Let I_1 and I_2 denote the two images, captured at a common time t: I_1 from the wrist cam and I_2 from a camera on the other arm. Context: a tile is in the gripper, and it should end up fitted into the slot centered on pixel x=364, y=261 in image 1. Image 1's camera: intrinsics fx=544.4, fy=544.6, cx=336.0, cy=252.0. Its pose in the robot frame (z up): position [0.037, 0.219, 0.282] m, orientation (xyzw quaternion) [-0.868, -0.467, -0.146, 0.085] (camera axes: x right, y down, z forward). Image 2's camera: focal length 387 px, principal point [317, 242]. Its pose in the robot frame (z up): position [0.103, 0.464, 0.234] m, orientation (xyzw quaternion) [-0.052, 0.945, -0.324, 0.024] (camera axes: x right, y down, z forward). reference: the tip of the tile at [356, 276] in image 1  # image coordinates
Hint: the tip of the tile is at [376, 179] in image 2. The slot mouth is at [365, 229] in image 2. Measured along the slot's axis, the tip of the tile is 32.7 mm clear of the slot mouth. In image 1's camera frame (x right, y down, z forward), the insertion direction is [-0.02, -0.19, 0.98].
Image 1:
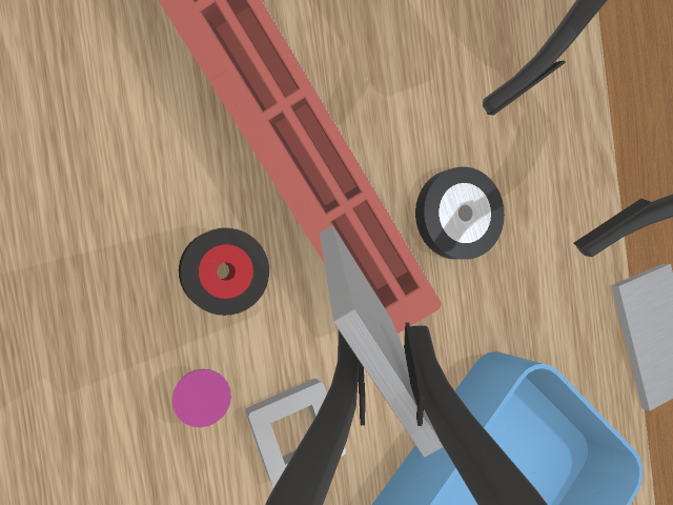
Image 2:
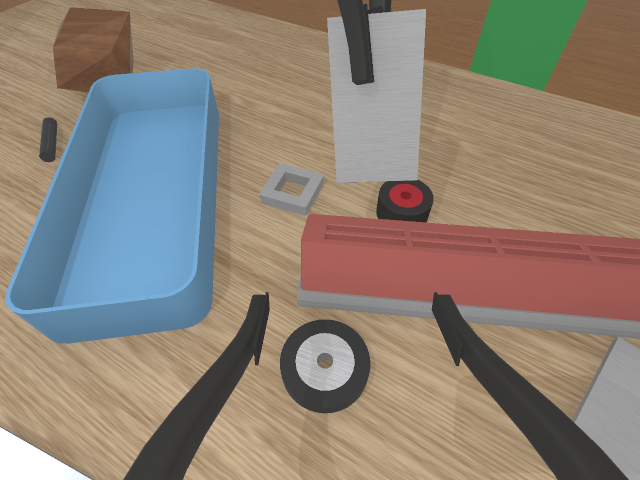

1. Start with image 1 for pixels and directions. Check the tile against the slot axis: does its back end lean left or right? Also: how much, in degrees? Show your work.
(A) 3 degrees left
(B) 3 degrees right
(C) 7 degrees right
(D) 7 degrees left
Tip at [356, 276]
50 mm back along its center line: [372, 326]
If it were straight, that would be at [365, 312]
The difference has a component of 6.9 px right
At about 3.03 px/mm, that's 6.9 / 3.03 = 2.3 mm
Its back end leans asin(2.3 / 50) = 3° that way, so its tip points left
Final answer: B
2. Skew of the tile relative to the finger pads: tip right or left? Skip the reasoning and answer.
left
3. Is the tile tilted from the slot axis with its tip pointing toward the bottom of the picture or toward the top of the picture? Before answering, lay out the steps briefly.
Tip at [356, 276]
50 mm back along its center line: [372, 326]
If it were straight, that would be at [365, 312]
The difference has a component of 14.6 px toward the bottom of the picture
At about 2.91 px/mm, that's 14.6 / 2.91 = 5.0 mm
Its back end leans asin(5.0 / 50) = 6° that way, so its tip points toward the top of the picture
Final answer: up
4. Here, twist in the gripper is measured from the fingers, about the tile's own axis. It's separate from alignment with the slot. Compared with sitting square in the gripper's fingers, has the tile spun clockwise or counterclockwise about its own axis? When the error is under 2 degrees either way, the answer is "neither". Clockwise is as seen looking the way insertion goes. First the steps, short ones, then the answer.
Across its tip, its midline runs from [349, 280] to [362, 273]
Square in the fingers, that would run from [348, 277] to [363, 276]
So it's rolled about 31° counterclockwise
Final answer: counterclockwise
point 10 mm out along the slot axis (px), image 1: [366, 266]
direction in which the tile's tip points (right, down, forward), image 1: [-0.07, -0.29, 0.96]
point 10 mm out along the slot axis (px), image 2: [366, 215]
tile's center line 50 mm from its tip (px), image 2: [376, 93]
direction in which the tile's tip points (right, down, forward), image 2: [0.08, 0.87, 0.49]
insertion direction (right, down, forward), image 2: [-0.03, 0.86, 0.51]
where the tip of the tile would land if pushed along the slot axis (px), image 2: [370, 226]
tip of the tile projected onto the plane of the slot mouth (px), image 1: [352, 260]
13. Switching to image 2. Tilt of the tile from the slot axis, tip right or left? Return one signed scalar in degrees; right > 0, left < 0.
6
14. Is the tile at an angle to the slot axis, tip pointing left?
no
